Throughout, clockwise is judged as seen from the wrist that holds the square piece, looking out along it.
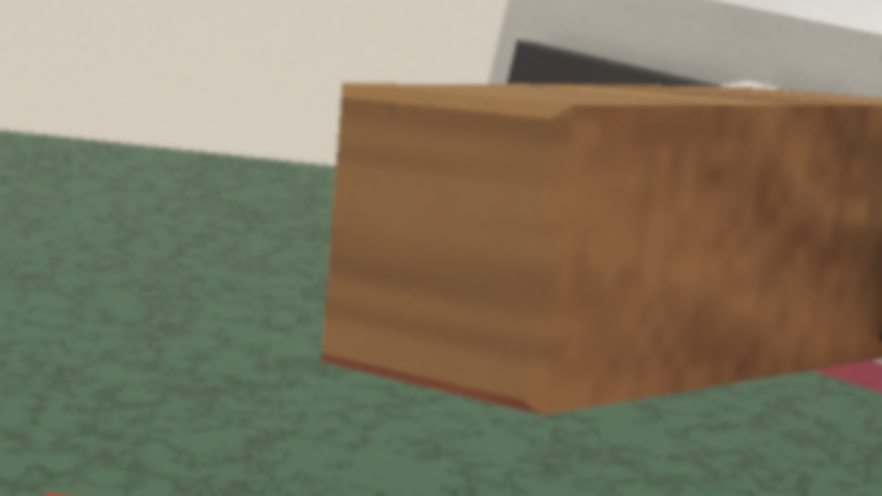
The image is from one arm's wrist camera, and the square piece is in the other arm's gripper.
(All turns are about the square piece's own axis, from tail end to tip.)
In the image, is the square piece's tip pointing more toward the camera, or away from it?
toward
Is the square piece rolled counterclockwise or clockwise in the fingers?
clockwise
